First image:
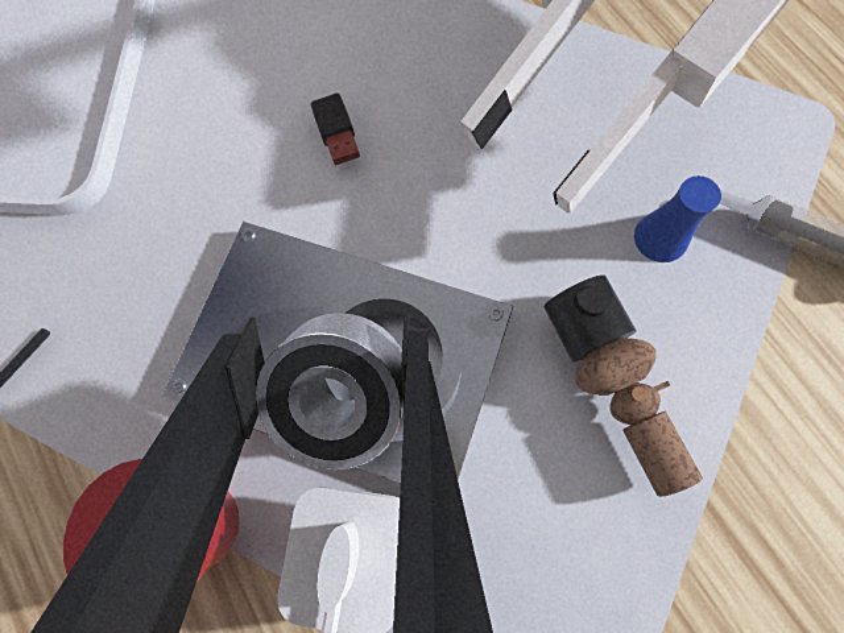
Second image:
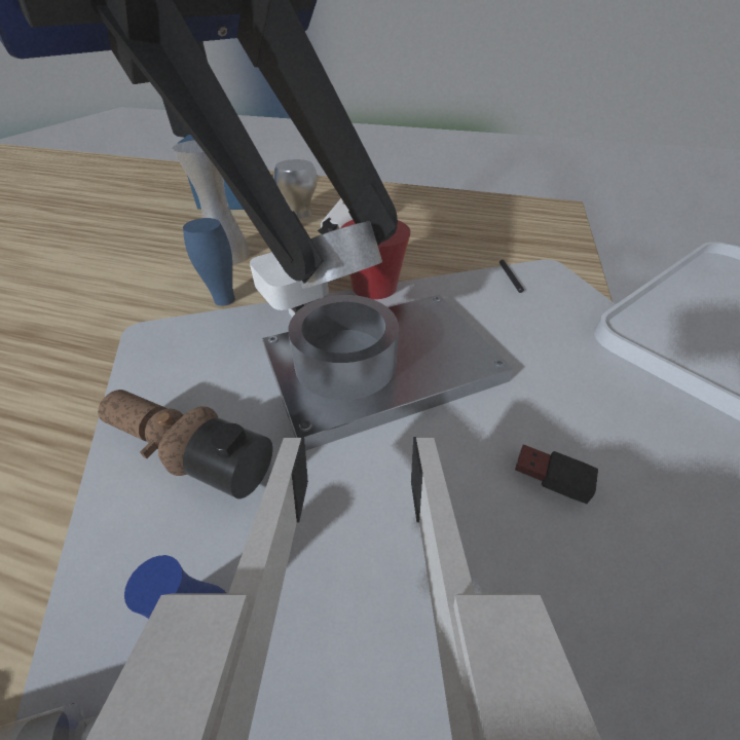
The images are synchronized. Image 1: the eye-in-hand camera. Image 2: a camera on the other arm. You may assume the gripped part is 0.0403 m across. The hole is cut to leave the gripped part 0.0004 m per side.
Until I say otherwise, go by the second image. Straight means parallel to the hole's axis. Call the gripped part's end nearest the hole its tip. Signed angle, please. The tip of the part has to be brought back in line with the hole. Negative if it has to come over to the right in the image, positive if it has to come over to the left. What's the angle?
16°

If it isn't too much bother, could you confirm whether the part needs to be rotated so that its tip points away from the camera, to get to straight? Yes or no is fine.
Yes

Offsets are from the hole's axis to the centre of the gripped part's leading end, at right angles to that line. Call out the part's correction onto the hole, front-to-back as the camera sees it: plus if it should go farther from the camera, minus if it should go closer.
-13.6 mm

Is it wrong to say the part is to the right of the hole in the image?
No

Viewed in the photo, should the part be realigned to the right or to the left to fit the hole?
Left

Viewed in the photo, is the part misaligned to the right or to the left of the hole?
Right
